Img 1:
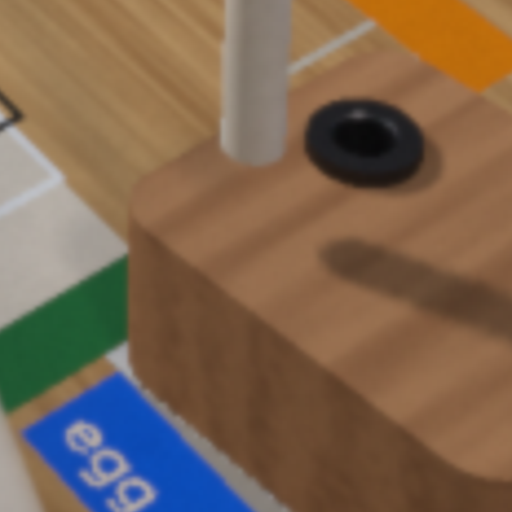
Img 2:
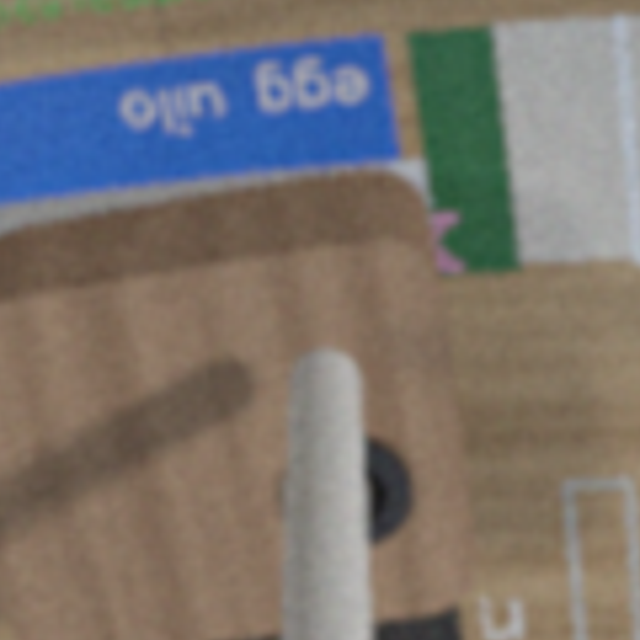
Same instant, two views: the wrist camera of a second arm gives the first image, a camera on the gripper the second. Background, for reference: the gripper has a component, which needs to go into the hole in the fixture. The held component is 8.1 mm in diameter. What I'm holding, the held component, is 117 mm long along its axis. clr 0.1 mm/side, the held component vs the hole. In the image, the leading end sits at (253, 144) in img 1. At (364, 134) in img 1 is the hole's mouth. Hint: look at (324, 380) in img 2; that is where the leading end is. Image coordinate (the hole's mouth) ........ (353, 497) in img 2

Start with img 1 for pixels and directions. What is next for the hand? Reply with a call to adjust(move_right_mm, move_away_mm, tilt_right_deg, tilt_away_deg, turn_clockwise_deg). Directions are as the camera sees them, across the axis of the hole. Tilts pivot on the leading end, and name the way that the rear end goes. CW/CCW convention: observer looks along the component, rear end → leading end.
adjust(14.1, 16.9, 0, 0, 0)
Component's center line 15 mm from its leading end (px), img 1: (256, 56)
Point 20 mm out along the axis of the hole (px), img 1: (372, 21)
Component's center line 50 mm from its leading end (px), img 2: (326, 600)
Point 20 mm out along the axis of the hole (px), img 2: (356, 576)
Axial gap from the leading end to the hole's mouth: 10.8 mm
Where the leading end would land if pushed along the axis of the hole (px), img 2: (324, 344)
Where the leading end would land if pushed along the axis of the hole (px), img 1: (250, 205)
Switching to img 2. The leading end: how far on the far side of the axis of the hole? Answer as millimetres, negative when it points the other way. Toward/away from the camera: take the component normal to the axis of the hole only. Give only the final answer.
-21.8
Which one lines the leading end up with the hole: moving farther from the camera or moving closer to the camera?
Farther
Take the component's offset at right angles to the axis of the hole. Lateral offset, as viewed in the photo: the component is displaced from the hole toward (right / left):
Left
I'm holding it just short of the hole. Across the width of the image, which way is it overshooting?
To the left.
